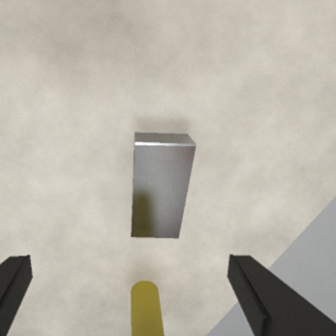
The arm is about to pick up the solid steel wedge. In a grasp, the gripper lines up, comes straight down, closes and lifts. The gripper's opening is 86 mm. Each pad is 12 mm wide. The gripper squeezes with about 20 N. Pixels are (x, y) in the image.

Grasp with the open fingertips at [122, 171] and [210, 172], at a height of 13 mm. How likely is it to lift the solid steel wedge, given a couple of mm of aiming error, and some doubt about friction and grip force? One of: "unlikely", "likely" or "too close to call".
likely
